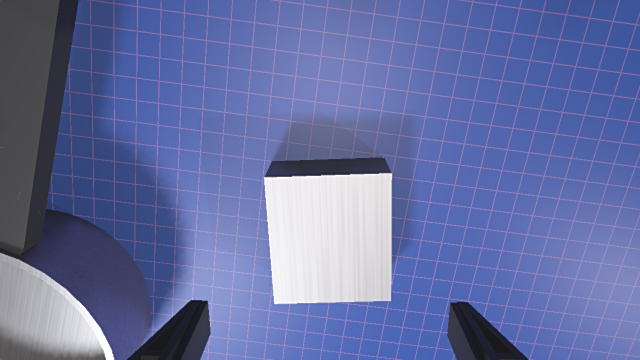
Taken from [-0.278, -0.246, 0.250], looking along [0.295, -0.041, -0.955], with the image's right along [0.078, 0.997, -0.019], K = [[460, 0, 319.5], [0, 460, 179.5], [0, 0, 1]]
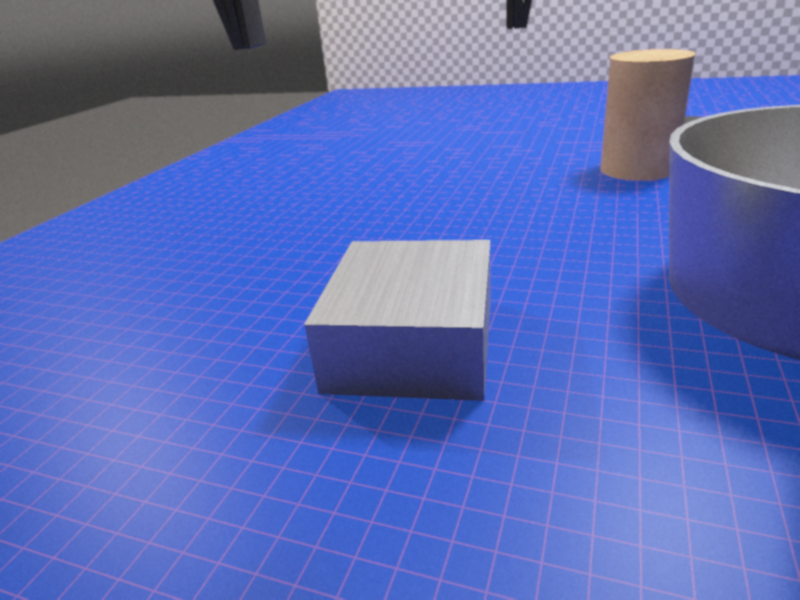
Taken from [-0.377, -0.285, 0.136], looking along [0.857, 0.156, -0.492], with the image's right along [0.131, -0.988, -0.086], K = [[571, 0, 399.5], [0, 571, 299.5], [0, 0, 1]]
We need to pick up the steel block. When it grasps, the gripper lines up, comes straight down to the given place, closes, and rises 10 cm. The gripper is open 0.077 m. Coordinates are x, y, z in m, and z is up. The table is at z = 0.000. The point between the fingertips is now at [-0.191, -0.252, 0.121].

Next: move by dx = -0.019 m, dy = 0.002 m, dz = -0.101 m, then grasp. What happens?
It swings in the fingers, since they grip too far from its center of mass.

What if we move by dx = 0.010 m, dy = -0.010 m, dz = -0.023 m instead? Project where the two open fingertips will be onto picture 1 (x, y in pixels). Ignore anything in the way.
[203, 304] and [407, 306]

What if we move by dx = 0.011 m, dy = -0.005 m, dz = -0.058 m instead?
[234, 262] and [405, 263]

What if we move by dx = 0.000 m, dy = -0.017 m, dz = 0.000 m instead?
[158, 319] and [395, 321]

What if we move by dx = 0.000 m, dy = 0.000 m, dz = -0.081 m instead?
[250, 221] and [407, 221]
